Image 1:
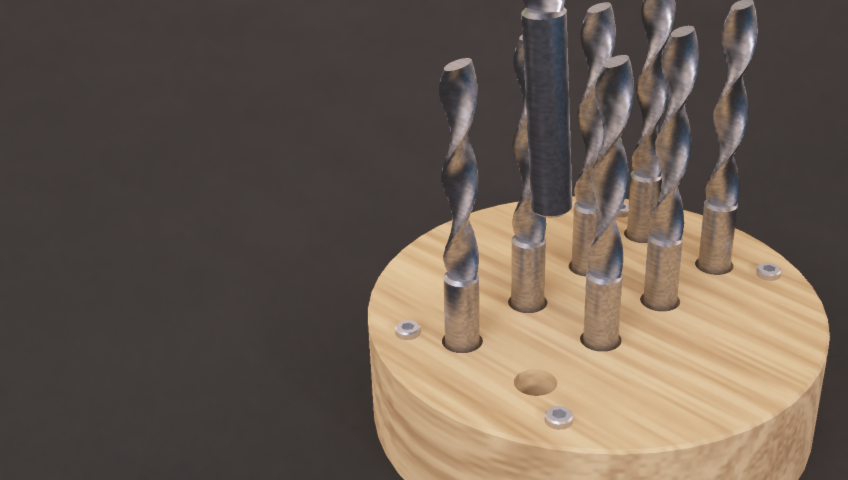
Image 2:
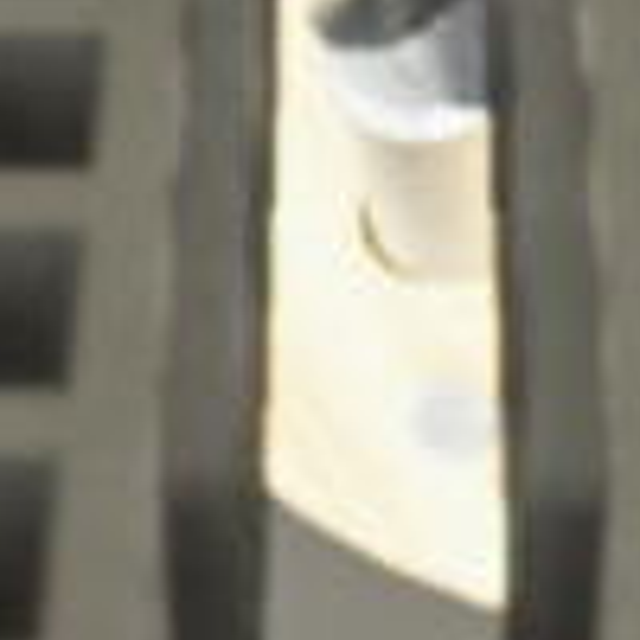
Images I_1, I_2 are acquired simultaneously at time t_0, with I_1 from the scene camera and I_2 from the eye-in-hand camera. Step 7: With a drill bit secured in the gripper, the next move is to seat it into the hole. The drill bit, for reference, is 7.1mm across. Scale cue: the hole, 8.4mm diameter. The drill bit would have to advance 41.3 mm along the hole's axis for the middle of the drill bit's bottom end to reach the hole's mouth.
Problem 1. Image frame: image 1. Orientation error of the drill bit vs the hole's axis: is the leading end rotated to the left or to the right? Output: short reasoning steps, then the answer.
Leading end at [551, 209]
30 mm back along its center line: [545, 44]
If it were straight, that would be at [556, 45]
The difference has a component of 11.2 px to the left
At about 6.31 px/mm, that's 11.2 / 6.31 = 1.8 mm
Its top leans asin(1.8 / 30) = 3° that way, so its leading end points to the right
Final answer: Right

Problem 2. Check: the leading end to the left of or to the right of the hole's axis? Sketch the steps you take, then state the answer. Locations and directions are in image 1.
Leading end at [551, 209], hole at [535, 382]
Gap along the axis ≈ 41.3 mm
Pushed straight in, it lands at [546, 400]
Its miss has a component of 11.4 px to the right
Scale that way ≈ 5.26 px/mm
Offset = 11.4 / 5.26 = 2.2 mm
Final answer: Right

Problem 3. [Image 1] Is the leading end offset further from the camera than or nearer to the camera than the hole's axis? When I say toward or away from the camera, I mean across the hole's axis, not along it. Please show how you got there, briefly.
Leading end at [551, 209], hole at [535, 382]
Gap along the axis ≈ 41.3 mm
Pushed straight in, it lands at [546, 400]
Its miss has a component of 17.9 px nearer to the camera
Scale that way ≈ 3.22 px/mm
Offset = 17.9 / 3.22 = 5.6 mm
Final answer: Nearer

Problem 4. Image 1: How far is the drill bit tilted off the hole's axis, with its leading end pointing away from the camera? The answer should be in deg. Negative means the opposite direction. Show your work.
If it were straight, the drill bit would be seen about 61° from end-on
It's seen about 62° from end-on
Its top leans 62 - 61 = 1° further from the camera, so its leading end points nearer to the camera
Final answer: -1
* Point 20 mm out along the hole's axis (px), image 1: [537, 295]
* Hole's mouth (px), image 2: [427, 213]
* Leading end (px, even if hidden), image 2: [452, 211]
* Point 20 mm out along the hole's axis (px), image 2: [432, 158]
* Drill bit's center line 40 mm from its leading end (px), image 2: [411, 8]
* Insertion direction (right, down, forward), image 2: [0.00, 0.23, 0.97]
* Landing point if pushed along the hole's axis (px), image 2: [437, 315]
